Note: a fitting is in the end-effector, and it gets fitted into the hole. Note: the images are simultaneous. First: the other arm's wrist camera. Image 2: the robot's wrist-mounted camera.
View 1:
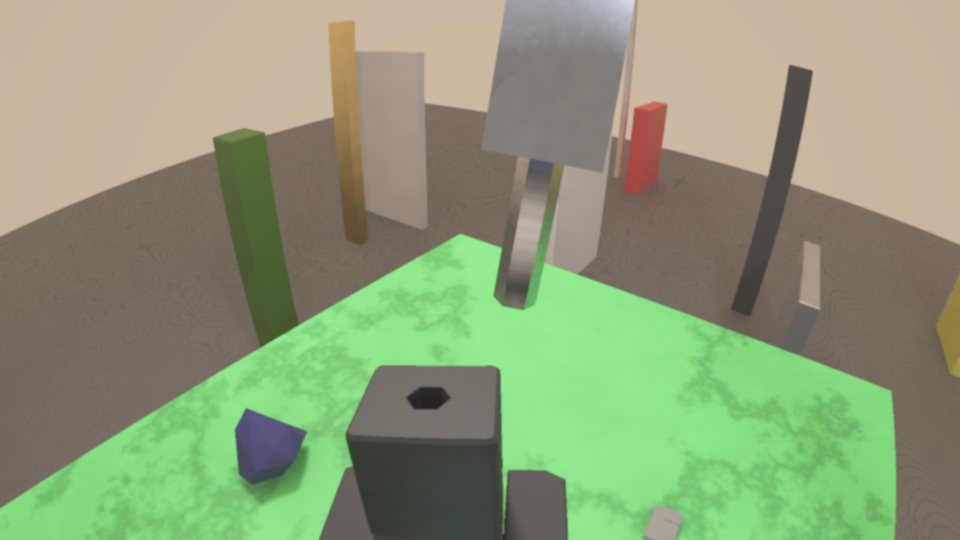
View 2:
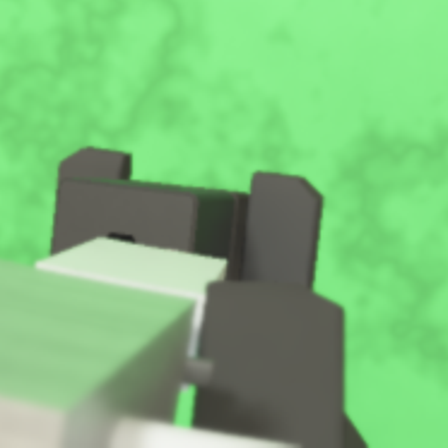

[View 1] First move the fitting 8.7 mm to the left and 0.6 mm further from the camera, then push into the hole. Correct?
No. Tilt the fitting's tail end 11 deg to the left, pivoting on its tip. Roll it 4 deg anticlockwise, as seen from its tail end. Then make that move, and slide it straight in.
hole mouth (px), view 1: (428, 397)
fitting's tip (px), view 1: (513, 301)
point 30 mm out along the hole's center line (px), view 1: (401, 81)
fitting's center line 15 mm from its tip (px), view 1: (546, 135)
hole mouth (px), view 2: (118, 254)
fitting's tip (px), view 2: (174, 269)
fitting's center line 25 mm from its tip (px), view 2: (135, 306)
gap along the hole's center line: 10.3 mm
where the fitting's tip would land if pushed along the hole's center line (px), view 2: (207, 262)
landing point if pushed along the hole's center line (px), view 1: (515, 395)
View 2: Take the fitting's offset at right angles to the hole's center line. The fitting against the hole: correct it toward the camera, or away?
away
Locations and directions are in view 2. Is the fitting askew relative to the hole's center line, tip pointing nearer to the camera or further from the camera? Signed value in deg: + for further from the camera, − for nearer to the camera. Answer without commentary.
11
